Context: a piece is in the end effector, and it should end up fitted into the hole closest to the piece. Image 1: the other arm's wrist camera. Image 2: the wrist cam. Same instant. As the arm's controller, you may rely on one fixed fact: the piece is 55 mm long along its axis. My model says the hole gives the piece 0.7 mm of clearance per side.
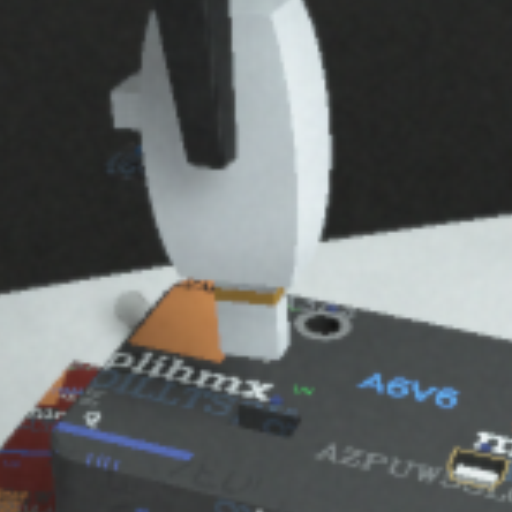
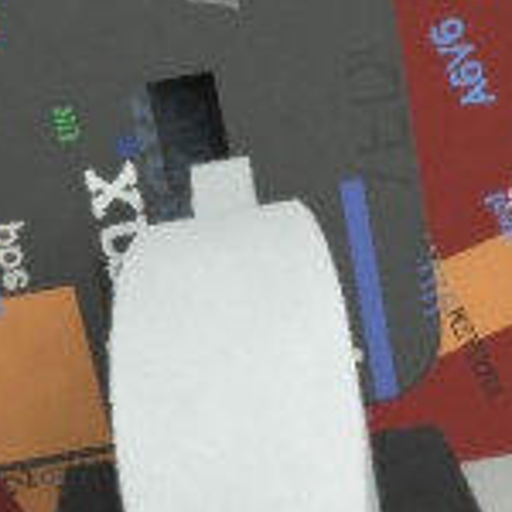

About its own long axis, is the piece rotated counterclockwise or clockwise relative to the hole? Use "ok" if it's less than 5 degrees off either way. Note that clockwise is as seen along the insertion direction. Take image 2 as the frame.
ok
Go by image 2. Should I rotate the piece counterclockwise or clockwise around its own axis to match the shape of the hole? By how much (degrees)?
0 degrees
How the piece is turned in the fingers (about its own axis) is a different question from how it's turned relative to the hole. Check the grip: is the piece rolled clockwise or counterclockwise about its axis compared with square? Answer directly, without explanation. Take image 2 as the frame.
Counterclockwise
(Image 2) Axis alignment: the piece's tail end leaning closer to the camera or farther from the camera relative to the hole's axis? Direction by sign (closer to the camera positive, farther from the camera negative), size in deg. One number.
-6
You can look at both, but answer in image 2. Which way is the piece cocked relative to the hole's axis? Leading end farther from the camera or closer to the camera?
Closer
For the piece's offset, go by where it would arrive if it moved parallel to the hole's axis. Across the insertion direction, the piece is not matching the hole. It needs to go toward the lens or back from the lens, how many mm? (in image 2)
Toward the lens, 0.8 mm.
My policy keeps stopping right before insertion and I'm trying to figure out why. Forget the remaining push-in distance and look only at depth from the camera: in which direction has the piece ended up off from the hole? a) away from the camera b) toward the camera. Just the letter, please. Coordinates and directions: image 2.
a
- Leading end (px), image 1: [255, 350]
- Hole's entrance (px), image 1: [264, 421]
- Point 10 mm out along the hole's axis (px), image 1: [266, 369]
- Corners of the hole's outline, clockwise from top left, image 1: [239, 403], [302, 418], [290, 438], [226, 423]
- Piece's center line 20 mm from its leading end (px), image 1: [245, 231]
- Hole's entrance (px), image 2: [191, 133]
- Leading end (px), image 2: [229, 208]
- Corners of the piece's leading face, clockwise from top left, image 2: [192, 166], [246, 156], [265, 250], [212, 259]
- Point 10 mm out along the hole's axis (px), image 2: [195, 179]
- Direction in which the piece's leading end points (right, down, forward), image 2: [-0.07, -0.55, 0.83]
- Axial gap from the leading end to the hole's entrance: 14.7 mm
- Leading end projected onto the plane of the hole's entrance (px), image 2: [221, 138]
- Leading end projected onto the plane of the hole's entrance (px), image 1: [253, 428]
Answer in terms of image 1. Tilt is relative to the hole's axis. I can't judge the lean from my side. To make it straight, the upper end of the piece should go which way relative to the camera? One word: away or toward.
toward
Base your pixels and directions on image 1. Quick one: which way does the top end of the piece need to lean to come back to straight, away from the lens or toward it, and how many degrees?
Toward the lens, 3°
